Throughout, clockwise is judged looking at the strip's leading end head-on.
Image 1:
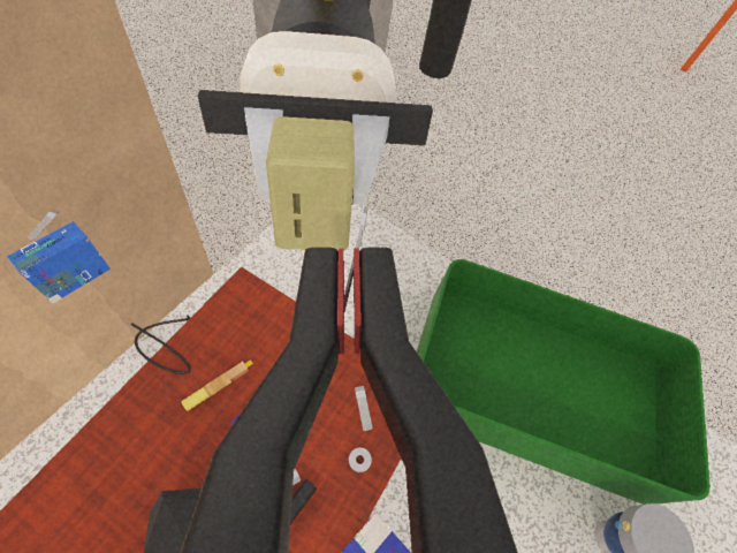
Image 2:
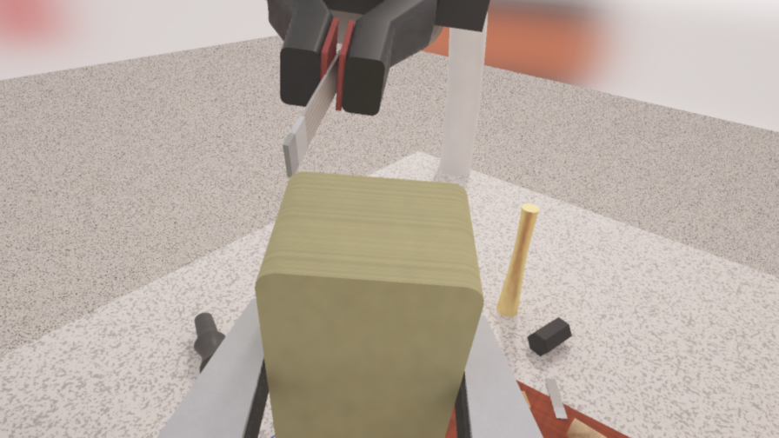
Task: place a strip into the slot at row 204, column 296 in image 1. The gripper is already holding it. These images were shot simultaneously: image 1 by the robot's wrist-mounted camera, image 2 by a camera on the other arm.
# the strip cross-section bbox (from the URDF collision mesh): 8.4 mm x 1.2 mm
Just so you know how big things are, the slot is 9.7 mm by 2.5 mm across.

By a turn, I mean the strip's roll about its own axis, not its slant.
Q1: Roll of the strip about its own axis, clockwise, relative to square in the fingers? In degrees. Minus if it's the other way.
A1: -5
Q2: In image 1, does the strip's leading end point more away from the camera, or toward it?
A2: away
